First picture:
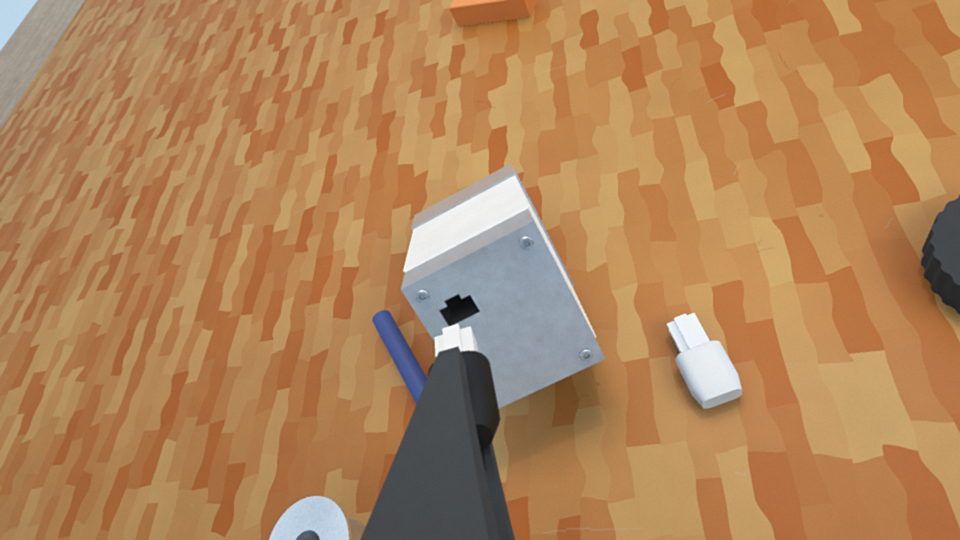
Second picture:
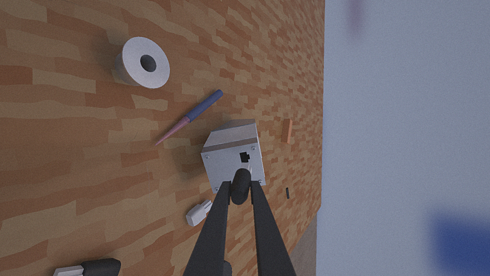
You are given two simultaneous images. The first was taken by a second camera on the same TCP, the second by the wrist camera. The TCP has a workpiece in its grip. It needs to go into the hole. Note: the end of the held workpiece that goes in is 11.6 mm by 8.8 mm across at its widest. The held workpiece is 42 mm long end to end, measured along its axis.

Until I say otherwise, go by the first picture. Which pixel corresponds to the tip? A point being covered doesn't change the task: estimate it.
[455, 339]
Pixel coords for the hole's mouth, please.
[459, 310]
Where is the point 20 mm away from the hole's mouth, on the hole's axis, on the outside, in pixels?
[459, 338]
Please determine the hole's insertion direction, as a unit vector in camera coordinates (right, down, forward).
[-0.03, -0.37, 0.93]
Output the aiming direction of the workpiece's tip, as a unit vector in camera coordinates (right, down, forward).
[-0.09, -0.48, 0.87]
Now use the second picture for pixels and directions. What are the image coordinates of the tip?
[245, 168]
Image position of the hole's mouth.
[244, 157]
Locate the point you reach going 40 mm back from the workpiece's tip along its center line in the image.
[238, 196]
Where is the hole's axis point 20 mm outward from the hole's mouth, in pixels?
[243, 166]
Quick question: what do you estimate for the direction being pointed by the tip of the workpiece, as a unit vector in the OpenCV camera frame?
[0.15, -0.39, 0.91]
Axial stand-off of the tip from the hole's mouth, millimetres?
23.6 mm
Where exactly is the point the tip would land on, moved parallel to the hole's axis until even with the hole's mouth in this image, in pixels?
[245, 157]
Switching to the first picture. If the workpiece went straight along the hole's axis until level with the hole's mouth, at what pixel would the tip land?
[456, 307]
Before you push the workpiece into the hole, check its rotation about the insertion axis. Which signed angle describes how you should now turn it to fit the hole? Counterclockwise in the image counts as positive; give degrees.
+11°
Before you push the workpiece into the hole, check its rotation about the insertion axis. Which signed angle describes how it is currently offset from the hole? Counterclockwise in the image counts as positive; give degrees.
-11°
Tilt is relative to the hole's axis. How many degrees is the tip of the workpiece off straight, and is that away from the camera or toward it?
7°, toward the camera
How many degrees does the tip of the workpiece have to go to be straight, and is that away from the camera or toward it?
7°, away from the camera
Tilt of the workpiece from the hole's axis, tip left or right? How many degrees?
Left, 4 deg
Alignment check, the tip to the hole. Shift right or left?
Right
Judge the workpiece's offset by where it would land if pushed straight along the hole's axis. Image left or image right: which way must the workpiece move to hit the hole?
Image right
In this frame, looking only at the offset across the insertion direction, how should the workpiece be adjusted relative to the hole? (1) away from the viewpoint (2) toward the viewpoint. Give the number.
1
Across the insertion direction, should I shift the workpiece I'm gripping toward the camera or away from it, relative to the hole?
I should shift it away from the camera.
